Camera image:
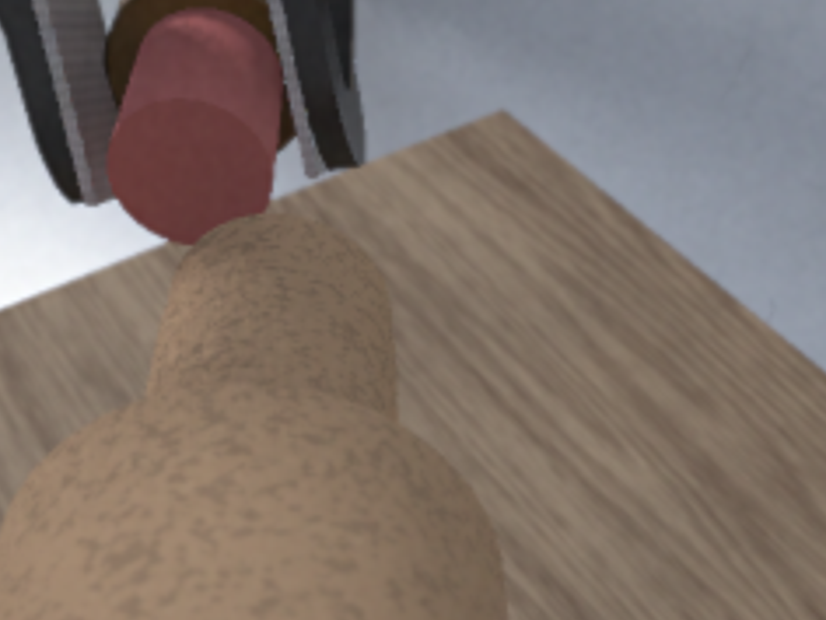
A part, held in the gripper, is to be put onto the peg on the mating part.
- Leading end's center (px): (282, 310)
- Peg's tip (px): (191, 174)
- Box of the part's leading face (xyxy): [169, 212, 391, 402]
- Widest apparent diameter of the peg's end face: 170 px
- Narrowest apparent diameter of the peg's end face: 143 px
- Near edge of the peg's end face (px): (199, 100)
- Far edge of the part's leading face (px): (268, 401)
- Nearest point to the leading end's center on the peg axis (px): (185, 201)
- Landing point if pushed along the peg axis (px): (284, 281)
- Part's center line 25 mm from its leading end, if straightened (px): (272, 443)
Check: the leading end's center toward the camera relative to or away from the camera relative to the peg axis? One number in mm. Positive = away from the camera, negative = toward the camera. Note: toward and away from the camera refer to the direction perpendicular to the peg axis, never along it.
9.5
